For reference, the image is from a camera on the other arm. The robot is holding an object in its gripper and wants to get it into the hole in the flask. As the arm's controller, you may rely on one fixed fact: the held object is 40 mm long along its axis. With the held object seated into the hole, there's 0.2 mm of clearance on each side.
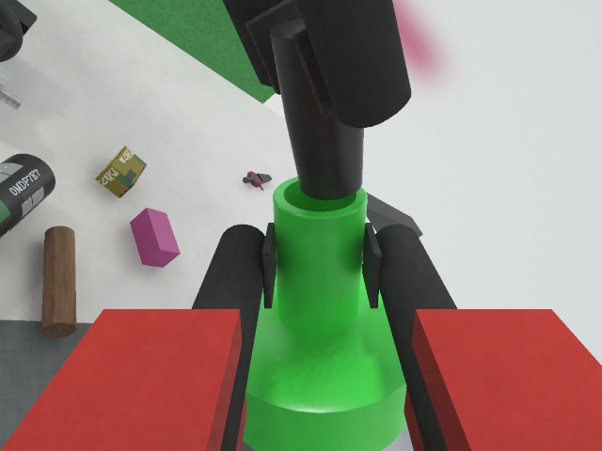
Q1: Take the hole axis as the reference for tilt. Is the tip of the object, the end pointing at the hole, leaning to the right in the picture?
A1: Yes

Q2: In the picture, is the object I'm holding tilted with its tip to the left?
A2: No

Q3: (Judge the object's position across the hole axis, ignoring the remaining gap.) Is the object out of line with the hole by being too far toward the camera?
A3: No

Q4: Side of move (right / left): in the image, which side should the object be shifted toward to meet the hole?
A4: Left

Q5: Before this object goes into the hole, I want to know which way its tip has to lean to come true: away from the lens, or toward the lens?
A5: Toward the lens

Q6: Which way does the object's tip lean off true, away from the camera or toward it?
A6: Away

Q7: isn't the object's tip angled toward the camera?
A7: no
